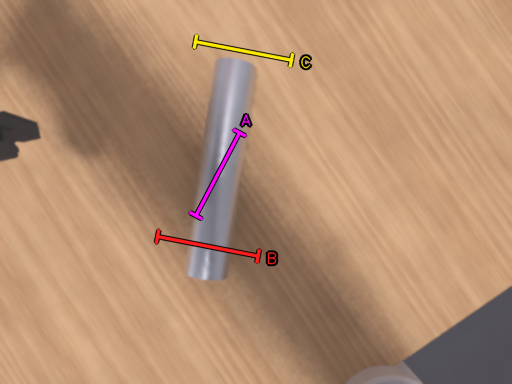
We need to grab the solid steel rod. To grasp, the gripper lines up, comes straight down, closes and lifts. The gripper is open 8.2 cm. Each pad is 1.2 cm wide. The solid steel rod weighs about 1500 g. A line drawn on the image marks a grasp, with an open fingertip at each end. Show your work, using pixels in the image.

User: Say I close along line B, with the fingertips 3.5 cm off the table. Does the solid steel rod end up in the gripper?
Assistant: Open fingertips: (157, 236) and (258, 256)
Way in: clear.
The fingers overlap it by 0.2 cm from their tips.
They meet a corner or a slope.
That's too steep for friction to hold.
Answer: No.
